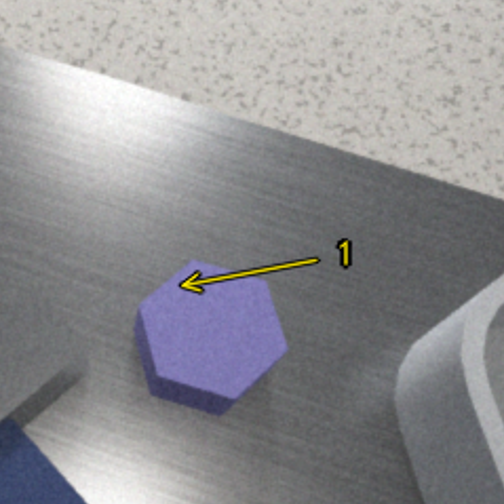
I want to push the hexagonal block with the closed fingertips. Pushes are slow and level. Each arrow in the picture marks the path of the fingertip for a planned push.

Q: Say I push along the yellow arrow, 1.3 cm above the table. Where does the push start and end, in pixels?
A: From (316, 260) to (182, 285)

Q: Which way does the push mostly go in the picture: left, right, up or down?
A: left

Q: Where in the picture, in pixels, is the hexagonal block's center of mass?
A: (206, 339)

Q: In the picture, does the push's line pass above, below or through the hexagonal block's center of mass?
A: Above it

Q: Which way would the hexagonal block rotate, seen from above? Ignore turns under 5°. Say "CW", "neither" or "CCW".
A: CCW
